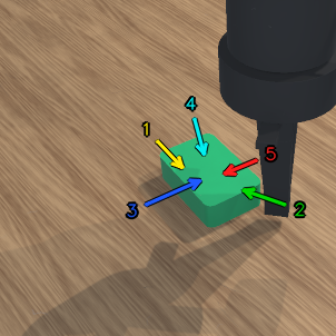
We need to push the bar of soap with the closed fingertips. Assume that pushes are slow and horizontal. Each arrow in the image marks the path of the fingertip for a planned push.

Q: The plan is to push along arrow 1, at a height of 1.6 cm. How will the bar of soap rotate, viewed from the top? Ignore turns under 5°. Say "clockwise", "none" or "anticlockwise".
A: anticlockwise
